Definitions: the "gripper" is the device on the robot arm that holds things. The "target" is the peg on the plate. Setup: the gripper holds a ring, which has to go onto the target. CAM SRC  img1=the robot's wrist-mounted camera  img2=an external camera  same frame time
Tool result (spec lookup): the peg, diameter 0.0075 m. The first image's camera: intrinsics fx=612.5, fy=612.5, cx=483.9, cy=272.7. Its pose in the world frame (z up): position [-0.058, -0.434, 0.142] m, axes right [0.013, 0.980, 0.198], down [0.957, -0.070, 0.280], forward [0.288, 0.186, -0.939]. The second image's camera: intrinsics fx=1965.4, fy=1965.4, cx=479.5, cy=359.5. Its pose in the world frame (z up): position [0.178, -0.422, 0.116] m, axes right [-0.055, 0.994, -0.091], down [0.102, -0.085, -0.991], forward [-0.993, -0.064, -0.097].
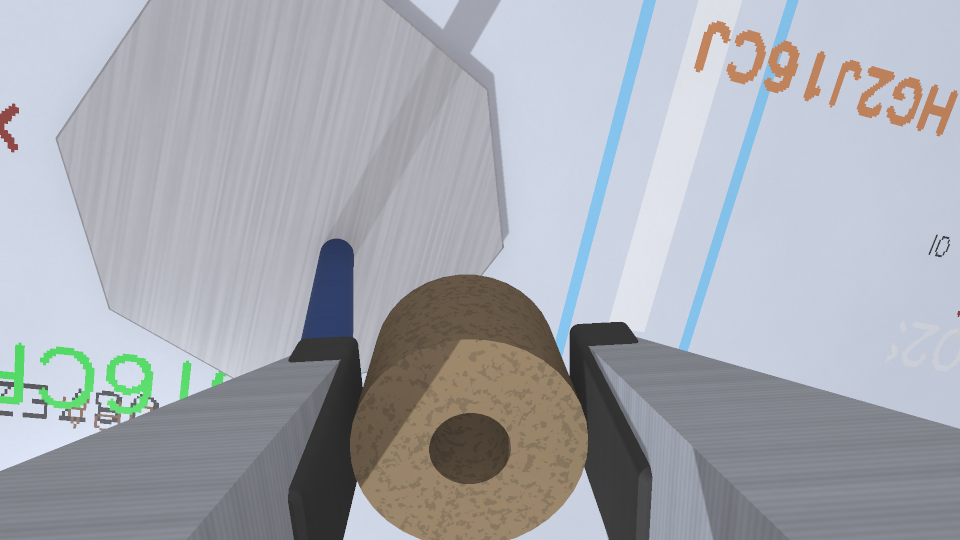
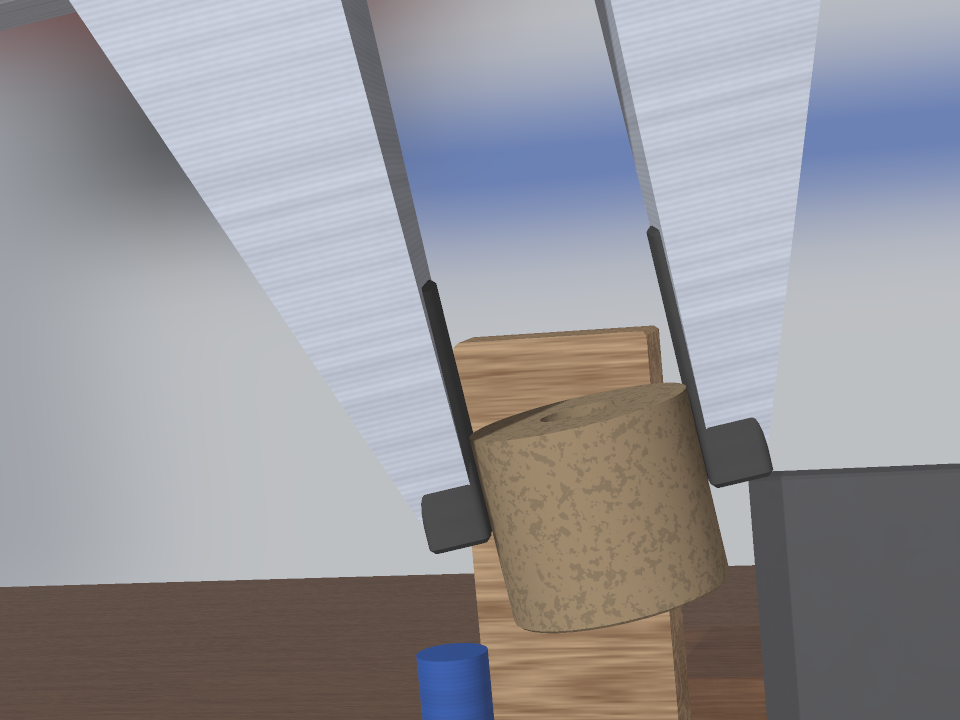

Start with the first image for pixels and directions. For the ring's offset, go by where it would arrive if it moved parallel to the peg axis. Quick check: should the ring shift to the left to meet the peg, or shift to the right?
It should shift to the left.
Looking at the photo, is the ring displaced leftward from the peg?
No
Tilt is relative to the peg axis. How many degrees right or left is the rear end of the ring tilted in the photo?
9° left.
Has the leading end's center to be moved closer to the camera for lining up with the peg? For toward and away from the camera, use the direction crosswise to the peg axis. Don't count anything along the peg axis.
no
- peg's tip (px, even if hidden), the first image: (323, 377)
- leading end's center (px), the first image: (465, 359)
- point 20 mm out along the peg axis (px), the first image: (313, 465)
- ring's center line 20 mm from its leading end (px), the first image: (470, 448)
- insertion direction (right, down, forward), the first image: [-0.20, -0.28, 0.94]
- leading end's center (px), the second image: (622, 597)
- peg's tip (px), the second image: (452, 652)
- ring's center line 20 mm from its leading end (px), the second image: (577, 413)
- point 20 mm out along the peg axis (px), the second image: (434, 462)
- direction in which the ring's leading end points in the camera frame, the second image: [0.24, 0.97, 0.10]
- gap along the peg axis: 3.8 mm
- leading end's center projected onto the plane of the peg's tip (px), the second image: (625, 633)
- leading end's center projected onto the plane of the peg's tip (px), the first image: (460, 347)
